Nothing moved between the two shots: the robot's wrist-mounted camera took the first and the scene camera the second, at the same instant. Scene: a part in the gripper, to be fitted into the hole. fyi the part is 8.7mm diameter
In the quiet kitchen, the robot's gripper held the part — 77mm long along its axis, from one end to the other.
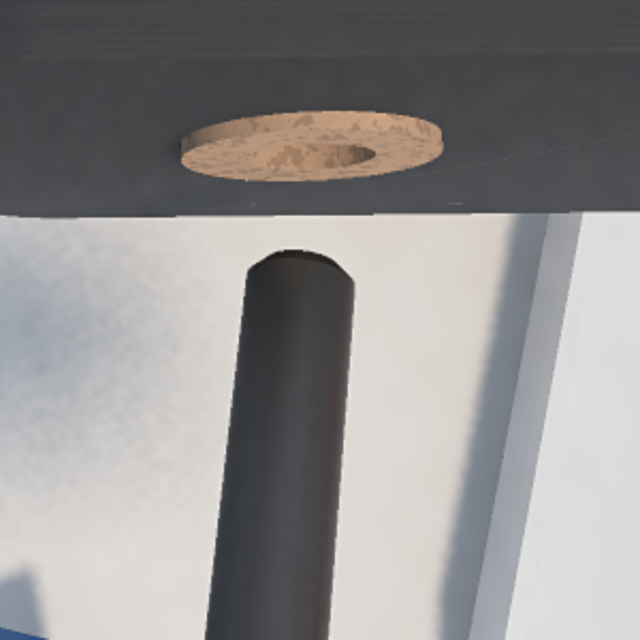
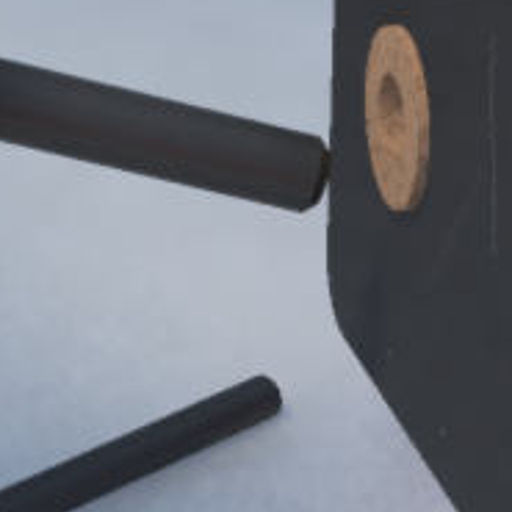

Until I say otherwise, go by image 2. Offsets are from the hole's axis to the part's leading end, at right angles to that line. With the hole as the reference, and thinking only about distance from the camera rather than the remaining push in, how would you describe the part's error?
Further from the camera than the target
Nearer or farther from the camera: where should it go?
nearer
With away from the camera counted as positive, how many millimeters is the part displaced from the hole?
2 mm
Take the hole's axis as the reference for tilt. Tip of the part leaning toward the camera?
Yes
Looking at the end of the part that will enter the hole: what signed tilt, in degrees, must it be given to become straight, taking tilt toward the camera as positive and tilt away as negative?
-4.0°
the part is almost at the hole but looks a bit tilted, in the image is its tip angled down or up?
its tip is angled down.
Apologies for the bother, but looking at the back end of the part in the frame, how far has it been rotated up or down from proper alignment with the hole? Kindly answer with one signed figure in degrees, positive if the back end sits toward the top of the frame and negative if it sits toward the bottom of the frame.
+17.4°
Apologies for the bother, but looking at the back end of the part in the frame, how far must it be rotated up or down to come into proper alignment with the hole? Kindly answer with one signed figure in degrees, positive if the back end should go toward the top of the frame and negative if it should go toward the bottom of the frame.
-17.4°
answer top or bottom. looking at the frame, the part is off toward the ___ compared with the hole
bottom
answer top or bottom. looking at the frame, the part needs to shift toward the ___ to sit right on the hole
top
